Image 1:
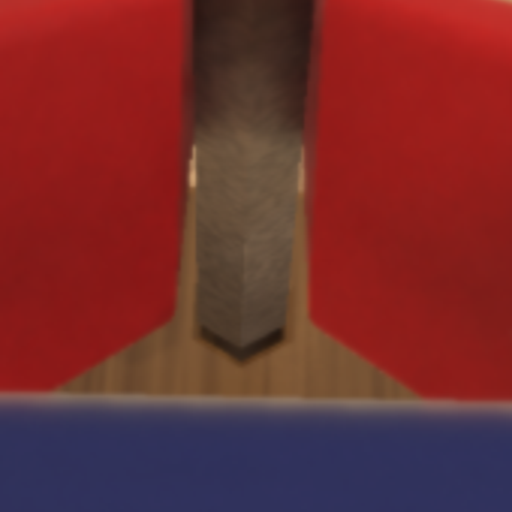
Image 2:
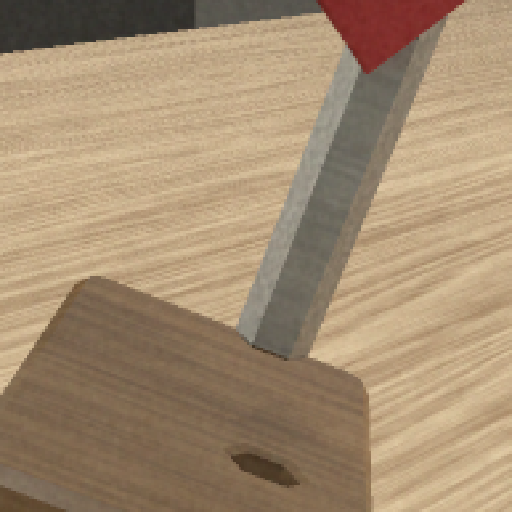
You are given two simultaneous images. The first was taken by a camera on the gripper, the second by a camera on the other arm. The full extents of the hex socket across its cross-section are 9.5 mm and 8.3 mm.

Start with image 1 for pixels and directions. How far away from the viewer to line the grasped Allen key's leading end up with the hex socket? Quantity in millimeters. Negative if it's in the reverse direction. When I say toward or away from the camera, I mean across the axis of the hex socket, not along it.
5
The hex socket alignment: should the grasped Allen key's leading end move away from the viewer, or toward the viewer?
Away
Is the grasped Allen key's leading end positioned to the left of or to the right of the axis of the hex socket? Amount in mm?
0 mm
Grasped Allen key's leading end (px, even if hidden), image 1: (242, 302)
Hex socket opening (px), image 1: (243, 312)
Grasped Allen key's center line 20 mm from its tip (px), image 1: (246, 199)
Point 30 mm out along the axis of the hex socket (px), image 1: (254, 164)
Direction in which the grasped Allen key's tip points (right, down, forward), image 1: [-0.07, 0.61, 0.79]
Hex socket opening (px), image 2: (266, 464)
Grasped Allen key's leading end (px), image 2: (270, 346)
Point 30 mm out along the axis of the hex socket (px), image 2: (365, 229)
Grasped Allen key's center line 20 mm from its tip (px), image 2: (336, 182)
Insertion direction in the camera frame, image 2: [-0.34, 0.83, 0.44]
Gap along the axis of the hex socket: 14 mm
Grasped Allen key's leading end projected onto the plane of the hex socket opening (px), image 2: (228, 449)
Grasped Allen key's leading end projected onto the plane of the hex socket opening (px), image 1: (237, 360)
